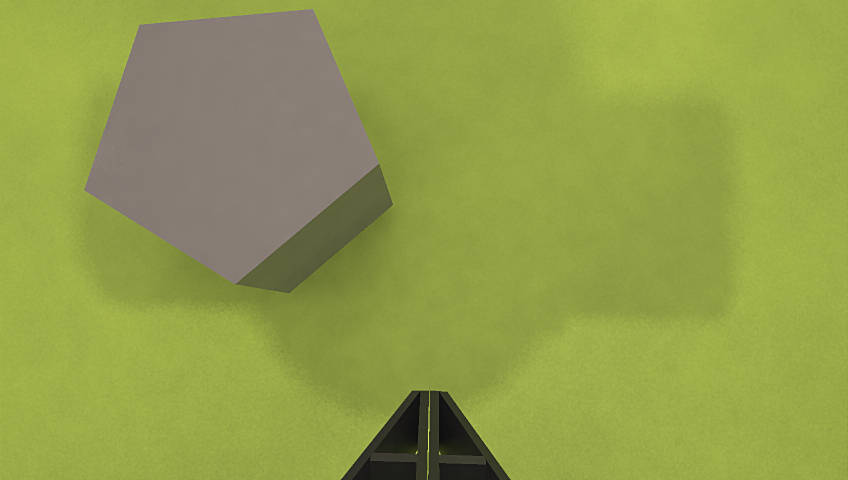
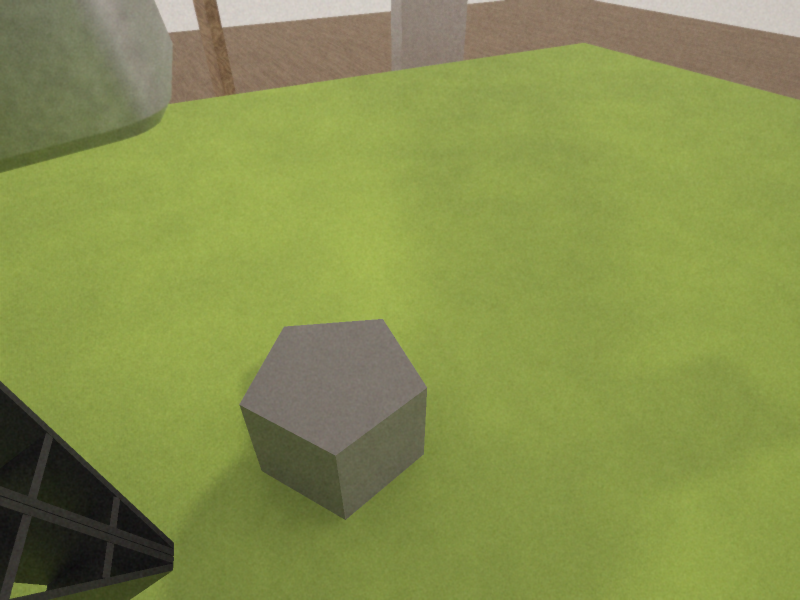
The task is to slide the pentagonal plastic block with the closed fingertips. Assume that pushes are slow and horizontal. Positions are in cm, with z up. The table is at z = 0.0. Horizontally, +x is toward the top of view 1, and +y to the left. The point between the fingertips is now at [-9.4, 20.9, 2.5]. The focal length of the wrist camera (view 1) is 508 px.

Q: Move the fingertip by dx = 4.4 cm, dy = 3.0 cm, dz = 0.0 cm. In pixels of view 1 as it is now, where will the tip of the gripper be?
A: [277, 190]

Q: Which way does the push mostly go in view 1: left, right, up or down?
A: up

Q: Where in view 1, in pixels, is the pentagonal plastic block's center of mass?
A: [260, 159]

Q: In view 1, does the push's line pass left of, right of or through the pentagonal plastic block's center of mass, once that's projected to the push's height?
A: Through it

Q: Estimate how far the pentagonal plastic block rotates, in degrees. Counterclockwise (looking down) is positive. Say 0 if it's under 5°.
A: 0
